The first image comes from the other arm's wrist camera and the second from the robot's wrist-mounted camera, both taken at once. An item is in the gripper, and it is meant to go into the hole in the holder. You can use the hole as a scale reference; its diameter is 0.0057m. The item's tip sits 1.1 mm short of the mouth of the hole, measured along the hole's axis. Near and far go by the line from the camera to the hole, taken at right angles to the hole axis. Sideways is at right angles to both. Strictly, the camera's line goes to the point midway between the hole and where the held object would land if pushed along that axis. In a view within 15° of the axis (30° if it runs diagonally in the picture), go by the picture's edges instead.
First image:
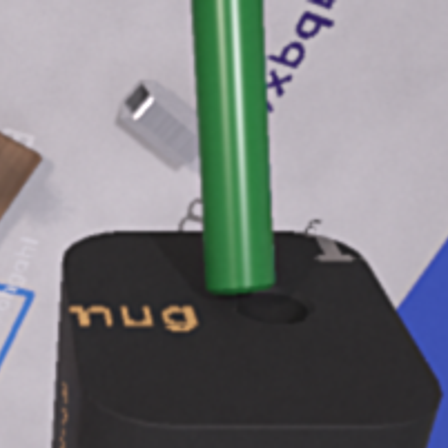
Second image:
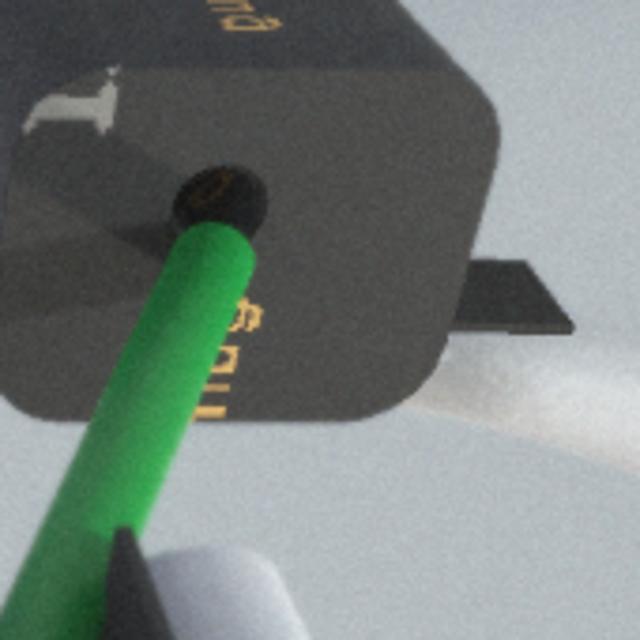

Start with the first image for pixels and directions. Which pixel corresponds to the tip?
(240,291)
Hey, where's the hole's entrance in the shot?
(272,304)
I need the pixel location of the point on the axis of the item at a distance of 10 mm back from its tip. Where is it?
(234,159)
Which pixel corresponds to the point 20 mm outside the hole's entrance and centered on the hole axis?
(320,41)
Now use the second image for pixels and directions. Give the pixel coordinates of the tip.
(214,255)
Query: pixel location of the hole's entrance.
(216,210)
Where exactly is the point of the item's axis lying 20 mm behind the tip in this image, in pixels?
(138,424)
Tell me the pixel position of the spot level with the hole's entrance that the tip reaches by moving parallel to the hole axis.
(209,248)
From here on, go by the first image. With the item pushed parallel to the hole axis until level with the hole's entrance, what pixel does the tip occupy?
(238,304)
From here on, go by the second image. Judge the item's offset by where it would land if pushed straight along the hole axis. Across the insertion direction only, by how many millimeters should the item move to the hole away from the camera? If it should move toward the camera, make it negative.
-2.2 mm
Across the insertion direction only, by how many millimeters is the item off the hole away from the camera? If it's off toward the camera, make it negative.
+2.2 mm
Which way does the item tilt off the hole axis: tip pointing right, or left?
Right
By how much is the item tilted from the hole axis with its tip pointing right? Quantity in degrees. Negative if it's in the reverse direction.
24
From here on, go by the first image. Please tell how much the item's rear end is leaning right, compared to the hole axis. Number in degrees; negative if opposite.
-12
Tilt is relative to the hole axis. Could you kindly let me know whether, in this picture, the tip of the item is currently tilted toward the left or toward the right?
The tip is tilted toward the right.
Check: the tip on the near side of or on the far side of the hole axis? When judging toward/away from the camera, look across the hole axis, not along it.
Near side
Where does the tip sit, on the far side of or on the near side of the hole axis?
Near side
